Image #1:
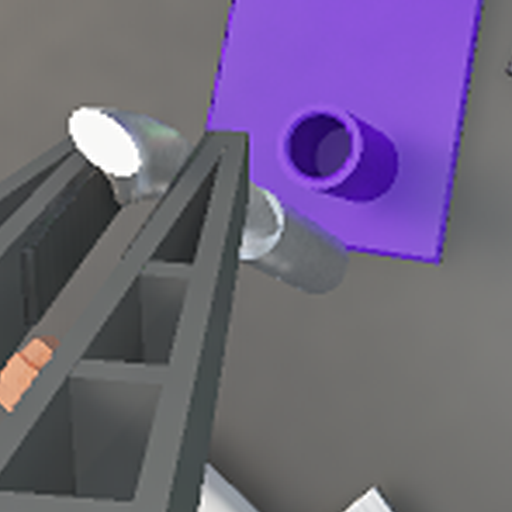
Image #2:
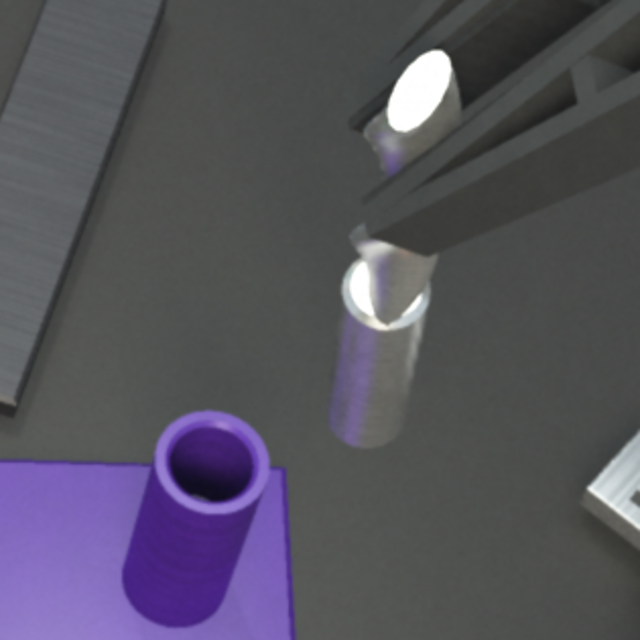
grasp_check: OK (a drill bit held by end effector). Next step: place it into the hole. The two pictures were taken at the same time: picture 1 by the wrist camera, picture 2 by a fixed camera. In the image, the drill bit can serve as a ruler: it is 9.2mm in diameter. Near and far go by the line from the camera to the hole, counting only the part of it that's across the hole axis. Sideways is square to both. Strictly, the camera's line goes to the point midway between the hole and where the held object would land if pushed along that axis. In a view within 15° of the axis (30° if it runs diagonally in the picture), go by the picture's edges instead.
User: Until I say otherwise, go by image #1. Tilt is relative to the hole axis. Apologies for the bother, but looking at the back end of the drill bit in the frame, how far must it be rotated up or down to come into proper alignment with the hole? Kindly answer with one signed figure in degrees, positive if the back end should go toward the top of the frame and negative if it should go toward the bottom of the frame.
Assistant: -8°

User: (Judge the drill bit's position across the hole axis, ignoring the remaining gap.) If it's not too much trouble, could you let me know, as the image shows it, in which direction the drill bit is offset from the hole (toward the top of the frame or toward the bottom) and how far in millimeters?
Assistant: Toward the bottom of the frame, 18 mm

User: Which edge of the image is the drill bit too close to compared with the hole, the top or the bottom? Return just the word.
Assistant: bottom

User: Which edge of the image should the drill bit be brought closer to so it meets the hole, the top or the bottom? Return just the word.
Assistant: top

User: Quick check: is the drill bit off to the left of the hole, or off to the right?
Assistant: It's off to the right.

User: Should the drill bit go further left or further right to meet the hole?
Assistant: left

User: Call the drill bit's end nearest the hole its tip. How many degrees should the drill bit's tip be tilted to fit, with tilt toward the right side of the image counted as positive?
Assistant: -3°

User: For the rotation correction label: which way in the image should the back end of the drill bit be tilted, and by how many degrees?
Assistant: Right, 3°
